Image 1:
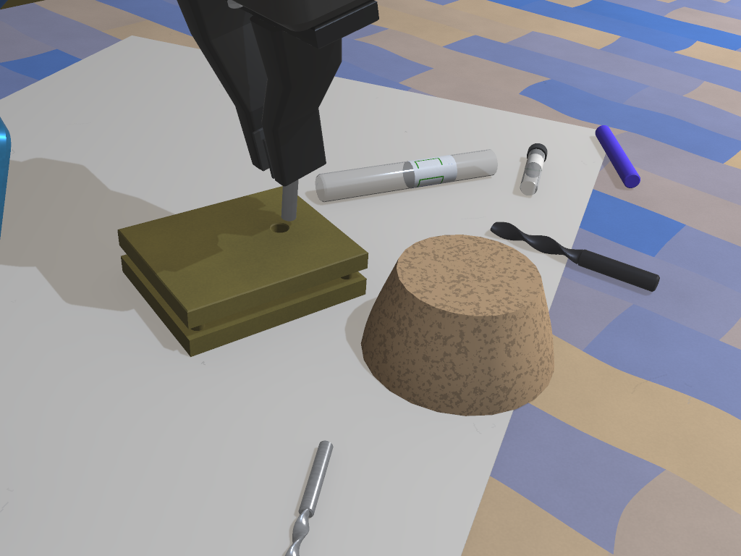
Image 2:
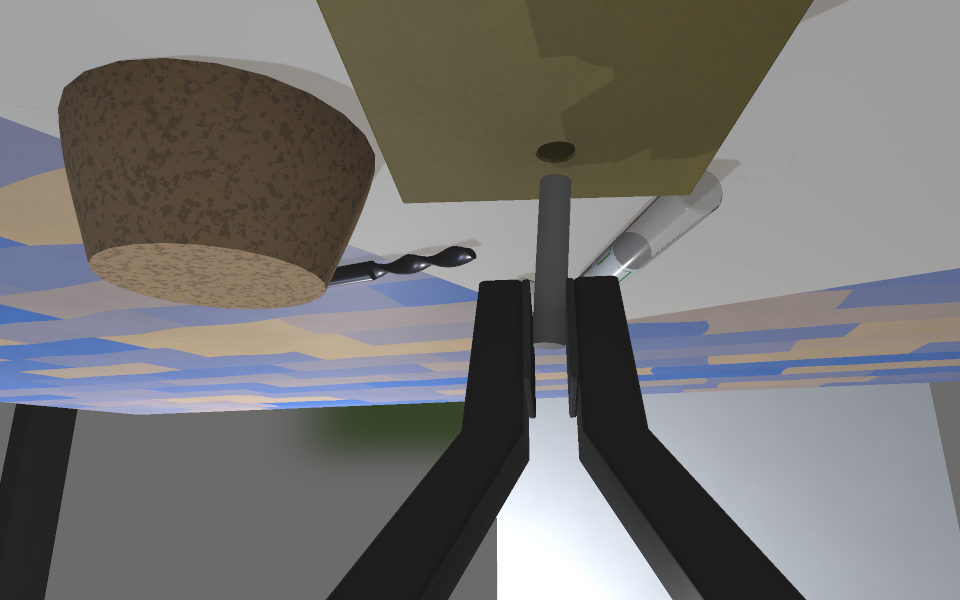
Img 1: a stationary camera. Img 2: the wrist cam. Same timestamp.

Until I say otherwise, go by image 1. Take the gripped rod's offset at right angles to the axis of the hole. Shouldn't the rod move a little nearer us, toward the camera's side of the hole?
Yes
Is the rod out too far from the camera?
Yes
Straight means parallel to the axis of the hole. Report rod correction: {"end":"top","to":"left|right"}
{"end":"top","to":"left"}
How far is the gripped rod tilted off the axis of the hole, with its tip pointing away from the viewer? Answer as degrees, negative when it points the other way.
4
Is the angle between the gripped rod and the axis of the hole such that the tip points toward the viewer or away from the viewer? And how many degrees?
4° away
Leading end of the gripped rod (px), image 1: [288, 216]
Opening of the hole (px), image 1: [279, 227]
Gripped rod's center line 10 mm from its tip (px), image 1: [290, 194]
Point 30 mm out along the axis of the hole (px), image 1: [279, 154]
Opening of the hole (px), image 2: [556, 152]
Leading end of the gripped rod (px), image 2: [555, 181]
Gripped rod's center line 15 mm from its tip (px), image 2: [552, 260]
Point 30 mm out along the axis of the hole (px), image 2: [563, 320]
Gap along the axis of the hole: 3.6 mm
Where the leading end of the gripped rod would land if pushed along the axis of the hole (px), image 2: [554, 163]
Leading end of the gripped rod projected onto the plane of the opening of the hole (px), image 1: [288, 225]
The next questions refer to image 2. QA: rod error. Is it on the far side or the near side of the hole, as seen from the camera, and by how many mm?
Far side, 3.8 mm
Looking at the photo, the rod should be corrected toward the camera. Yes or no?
Yes
